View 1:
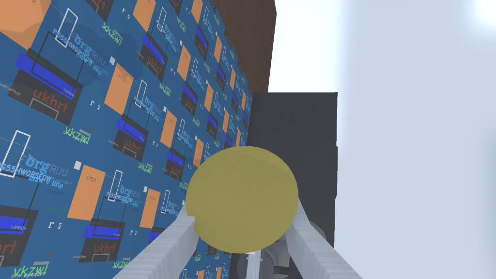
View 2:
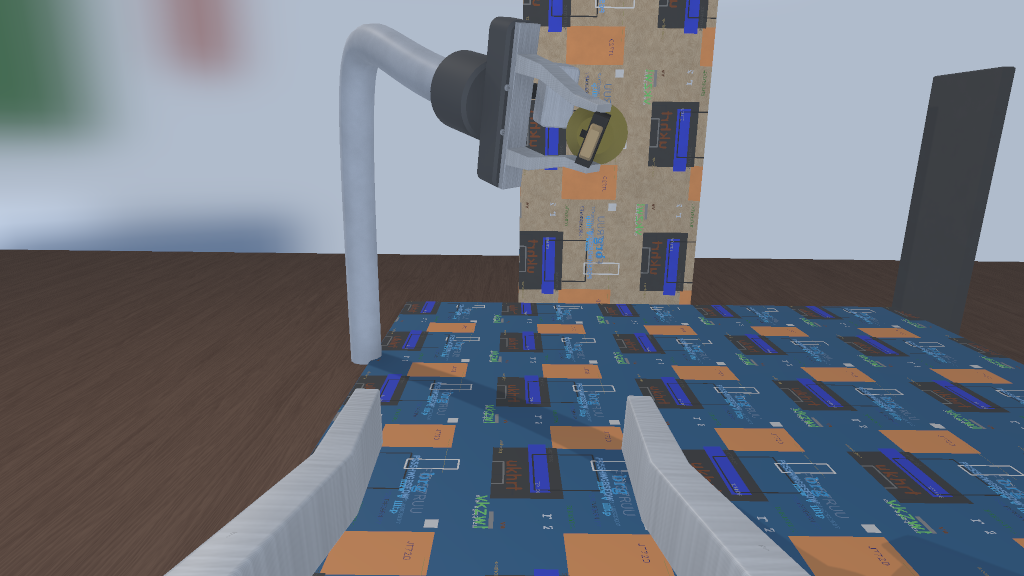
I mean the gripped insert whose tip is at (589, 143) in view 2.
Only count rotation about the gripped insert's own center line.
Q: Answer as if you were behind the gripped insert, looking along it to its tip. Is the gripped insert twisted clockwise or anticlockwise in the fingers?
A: Anticlockwise
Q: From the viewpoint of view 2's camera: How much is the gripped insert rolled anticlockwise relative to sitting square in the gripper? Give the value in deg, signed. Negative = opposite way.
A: -12
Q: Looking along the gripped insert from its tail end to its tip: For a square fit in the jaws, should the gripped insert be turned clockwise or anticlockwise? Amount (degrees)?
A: Clockwise, 12°
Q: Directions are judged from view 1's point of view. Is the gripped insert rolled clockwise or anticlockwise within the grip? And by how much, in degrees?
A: Anticlockwise, 12°
